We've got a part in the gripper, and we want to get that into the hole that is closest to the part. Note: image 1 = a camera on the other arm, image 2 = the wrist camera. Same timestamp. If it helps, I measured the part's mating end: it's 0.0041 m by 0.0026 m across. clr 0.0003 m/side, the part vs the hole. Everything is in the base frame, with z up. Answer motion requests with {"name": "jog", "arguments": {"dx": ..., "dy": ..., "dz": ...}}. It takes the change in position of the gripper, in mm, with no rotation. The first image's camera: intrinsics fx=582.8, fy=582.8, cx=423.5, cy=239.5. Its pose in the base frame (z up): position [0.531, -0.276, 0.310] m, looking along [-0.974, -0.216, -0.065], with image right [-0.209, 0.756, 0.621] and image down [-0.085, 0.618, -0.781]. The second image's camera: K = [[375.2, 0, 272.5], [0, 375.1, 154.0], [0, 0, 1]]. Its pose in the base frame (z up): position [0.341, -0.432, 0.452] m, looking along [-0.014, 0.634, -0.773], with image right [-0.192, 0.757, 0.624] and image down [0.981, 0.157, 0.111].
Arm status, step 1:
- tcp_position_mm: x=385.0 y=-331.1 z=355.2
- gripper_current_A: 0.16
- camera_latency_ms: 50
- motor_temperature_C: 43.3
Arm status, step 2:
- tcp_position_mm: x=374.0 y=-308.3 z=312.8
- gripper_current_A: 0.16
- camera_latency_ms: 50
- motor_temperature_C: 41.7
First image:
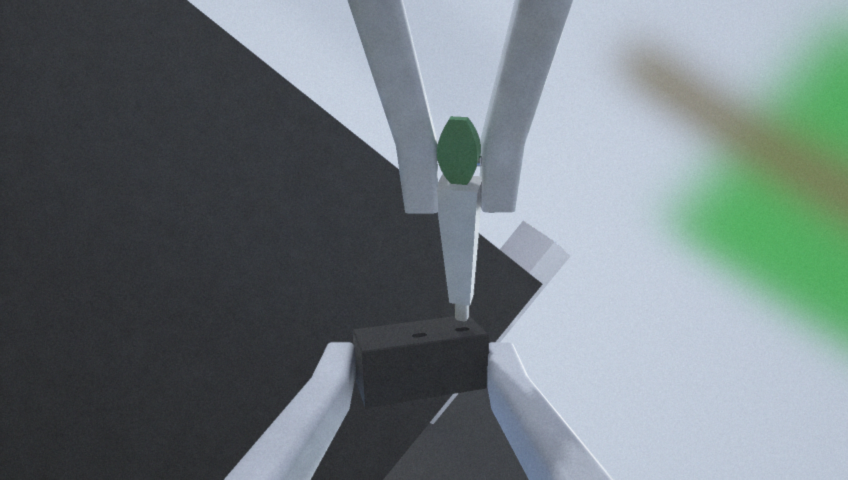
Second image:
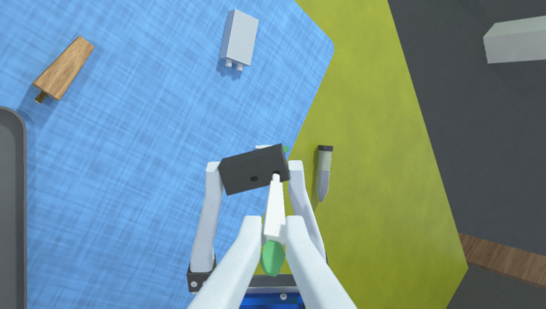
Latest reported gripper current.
0.16 A
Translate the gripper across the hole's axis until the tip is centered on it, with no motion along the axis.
{"name": "jog", "arguments": {"dx": -0.1, "dy": 0.0, "dz": 0.1}}
